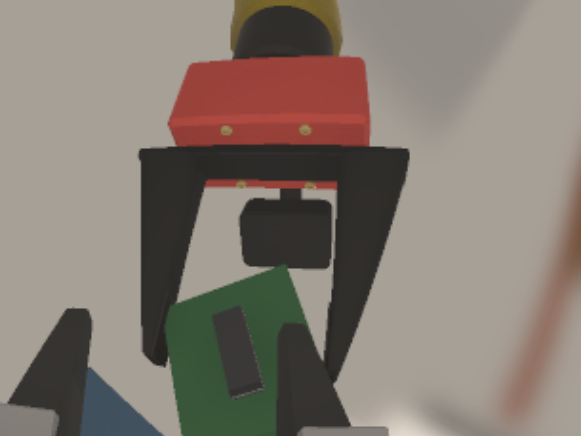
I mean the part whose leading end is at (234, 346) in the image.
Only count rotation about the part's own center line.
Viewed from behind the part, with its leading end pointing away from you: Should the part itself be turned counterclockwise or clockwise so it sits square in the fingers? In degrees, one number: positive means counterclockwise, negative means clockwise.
23

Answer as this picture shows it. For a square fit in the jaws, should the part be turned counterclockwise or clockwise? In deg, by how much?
23° clockwise

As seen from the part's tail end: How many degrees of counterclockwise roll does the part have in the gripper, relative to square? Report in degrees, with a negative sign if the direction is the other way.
-23

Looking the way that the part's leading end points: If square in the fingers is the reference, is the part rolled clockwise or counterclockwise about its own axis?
Clockwise
